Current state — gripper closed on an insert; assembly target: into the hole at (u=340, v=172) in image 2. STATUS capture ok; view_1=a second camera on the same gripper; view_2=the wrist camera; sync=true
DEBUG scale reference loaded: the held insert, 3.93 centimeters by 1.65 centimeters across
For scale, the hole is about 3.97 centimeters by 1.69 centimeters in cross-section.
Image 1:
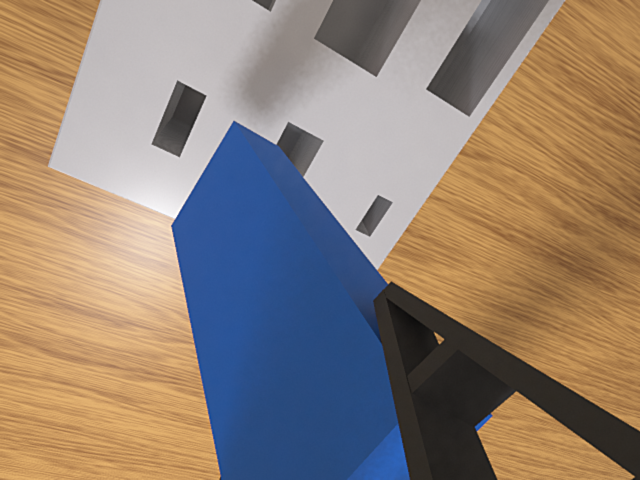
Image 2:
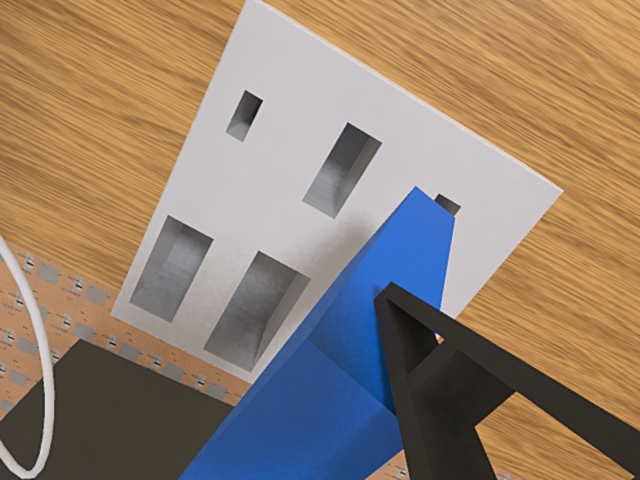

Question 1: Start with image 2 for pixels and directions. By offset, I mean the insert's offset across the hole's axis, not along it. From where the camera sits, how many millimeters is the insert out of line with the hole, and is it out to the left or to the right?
20 mm, to the right
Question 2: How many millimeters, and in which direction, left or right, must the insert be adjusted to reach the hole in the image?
20 mm, left
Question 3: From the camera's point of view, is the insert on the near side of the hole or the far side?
The far side.
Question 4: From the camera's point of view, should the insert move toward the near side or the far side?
Toward the near side.
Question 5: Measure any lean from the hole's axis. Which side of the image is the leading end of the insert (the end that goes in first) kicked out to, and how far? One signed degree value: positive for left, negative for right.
-14°
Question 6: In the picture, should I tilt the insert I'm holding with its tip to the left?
Yes
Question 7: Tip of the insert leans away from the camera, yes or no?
Yes
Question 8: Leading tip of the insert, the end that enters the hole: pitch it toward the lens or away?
Toward the lens
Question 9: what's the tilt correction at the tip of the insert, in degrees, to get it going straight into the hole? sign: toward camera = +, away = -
+7°
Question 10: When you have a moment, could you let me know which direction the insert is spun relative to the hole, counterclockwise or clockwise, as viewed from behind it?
Clockwise
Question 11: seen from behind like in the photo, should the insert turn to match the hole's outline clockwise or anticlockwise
anticlockwise
